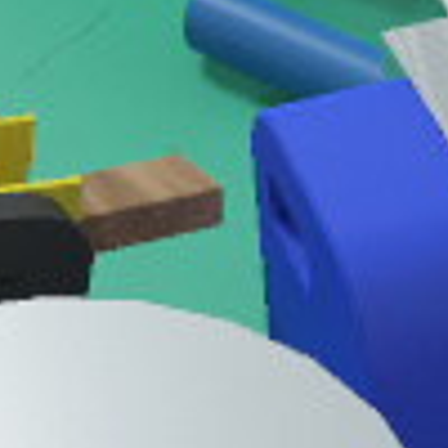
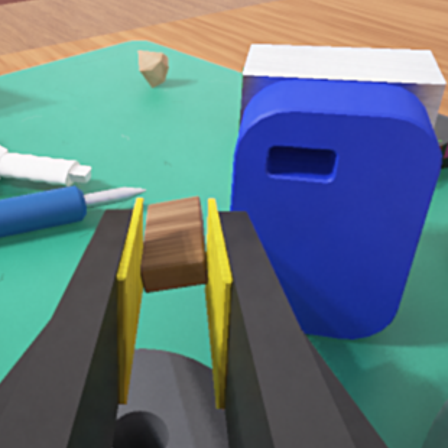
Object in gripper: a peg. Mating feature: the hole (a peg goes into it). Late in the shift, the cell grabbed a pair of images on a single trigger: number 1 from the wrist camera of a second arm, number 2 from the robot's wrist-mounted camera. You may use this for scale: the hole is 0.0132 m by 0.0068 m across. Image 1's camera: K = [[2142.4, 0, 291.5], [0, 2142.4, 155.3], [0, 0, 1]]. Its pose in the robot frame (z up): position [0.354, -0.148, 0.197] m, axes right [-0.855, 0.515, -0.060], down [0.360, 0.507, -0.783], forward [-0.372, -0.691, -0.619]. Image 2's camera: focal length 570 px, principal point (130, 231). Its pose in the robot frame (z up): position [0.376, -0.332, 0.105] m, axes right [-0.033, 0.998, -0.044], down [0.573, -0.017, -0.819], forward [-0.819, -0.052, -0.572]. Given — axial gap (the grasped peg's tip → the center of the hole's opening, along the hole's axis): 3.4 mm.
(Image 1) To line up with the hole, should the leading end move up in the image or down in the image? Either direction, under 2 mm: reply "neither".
Down
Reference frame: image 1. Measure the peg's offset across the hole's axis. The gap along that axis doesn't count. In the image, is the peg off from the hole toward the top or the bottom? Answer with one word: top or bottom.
top
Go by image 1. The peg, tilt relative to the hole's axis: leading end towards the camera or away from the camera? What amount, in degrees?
Away, 15.2°
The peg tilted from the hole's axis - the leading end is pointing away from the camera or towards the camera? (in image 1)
Away
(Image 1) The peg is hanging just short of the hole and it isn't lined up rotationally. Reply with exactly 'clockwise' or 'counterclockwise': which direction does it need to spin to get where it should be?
clockwise
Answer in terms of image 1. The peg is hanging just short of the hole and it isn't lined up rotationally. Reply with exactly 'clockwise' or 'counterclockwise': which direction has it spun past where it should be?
counterclockwise
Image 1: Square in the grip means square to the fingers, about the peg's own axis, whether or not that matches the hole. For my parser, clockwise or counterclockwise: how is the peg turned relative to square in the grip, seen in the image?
counterclockwise
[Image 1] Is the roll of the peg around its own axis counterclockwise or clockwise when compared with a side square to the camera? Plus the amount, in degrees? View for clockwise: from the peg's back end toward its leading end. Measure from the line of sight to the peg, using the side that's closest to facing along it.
Clockwise, 27.0°
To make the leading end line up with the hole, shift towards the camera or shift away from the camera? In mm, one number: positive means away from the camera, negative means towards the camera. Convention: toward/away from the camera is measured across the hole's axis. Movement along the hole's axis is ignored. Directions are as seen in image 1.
-27.3
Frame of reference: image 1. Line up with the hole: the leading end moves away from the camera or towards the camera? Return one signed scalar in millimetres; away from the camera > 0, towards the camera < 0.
-27.3
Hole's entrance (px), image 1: (288, 231)
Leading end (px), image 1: (202, 188)
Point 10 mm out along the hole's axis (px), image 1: (198, 254)
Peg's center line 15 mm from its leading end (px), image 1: (87, 213)
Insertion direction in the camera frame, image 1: [0.95, -0.23, 0.20]
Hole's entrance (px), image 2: (300, 164)
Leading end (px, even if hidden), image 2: (175, 210)
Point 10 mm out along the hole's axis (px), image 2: (299, 188)
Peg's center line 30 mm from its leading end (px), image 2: (174, 275)
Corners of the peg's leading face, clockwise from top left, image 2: (150, 205), (197, 197), (201, 214), (153, 222)
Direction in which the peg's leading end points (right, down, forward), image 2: [0.08, -0.41, 0.91]
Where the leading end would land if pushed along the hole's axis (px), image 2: (178, 202)
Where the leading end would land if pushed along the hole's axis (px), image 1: (230, 181)
